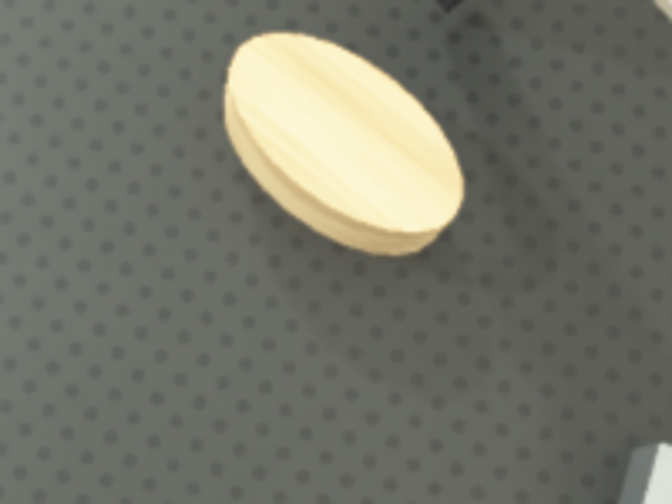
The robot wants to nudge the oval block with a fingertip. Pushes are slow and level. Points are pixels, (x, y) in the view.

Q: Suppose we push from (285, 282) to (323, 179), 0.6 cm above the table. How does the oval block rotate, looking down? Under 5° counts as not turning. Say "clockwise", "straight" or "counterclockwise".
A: straight
